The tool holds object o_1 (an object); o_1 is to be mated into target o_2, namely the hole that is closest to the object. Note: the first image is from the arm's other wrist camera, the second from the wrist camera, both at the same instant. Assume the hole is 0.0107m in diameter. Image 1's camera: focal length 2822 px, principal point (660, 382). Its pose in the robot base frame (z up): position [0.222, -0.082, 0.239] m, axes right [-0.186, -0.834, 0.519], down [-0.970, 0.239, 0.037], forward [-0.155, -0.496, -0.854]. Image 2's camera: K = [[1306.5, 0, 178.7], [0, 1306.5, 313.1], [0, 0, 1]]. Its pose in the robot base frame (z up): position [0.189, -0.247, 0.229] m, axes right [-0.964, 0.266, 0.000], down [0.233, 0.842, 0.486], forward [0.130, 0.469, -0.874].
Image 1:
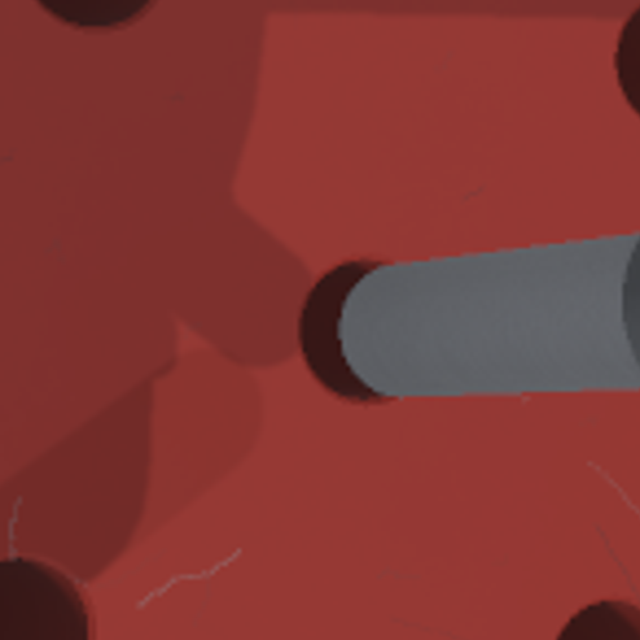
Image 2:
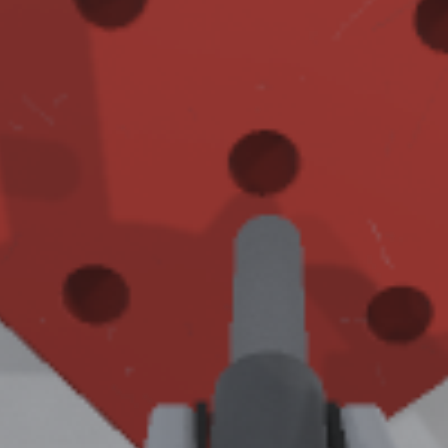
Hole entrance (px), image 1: (367, 329)
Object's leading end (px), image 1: (401, 330)
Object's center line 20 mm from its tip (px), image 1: (540, 319)
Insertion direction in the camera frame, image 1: [-0.52, -0.04, 0.85]
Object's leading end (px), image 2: (268, 244)
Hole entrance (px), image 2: (263, 164)
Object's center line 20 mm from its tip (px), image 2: (268, 312)
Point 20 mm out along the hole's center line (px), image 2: (271, 220)
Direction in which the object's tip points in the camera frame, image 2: [0.06, -0.48, 0.87]
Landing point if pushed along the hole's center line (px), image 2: (261, 197)
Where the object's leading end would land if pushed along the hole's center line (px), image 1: (303, 326)
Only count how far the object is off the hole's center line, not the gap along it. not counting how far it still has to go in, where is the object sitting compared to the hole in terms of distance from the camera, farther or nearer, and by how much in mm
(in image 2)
farther, 5.2 mm
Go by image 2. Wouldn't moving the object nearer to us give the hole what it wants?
Yes
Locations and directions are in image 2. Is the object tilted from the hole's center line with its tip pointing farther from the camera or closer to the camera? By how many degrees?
0.7° farther
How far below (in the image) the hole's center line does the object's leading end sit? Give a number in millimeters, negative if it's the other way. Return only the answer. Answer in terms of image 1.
-0.1
